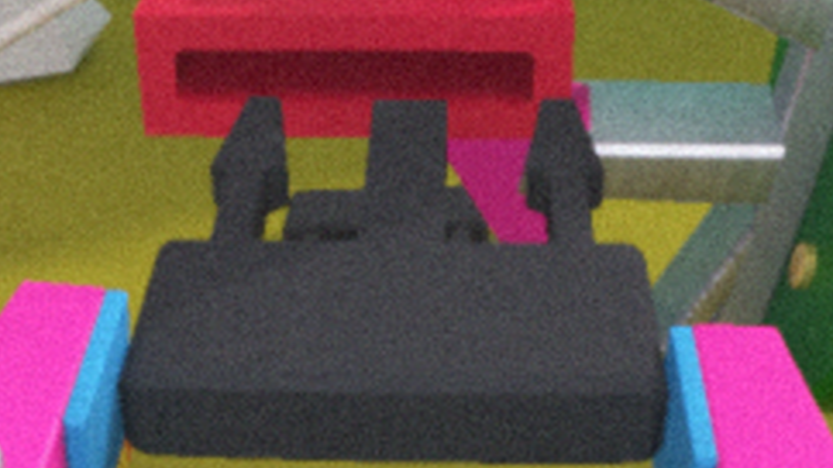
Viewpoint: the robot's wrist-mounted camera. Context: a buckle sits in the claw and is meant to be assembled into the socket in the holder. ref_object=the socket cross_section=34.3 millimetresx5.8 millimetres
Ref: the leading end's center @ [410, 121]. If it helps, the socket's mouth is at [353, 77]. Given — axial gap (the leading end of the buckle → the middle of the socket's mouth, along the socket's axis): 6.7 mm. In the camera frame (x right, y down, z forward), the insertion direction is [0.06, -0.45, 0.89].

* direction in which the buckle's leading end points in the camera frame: [0.06, -0.45, 0.89]
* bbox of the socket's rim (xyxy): [173, 49, 535, 105]
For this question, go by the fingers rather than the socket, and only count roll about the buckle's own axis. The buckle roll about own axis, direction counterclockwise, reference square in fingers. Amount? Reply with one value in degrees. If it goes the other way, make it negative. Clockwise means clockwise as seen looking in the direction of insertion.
+3.6
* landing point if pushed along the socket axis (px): [412, 88]
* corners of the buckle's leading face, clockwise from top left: [245, 96], [576, 98], [574, 145], [248, 143]
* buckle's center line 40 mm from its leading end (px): [393, 392]
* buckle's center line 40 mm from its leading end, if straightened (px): [393, 392]
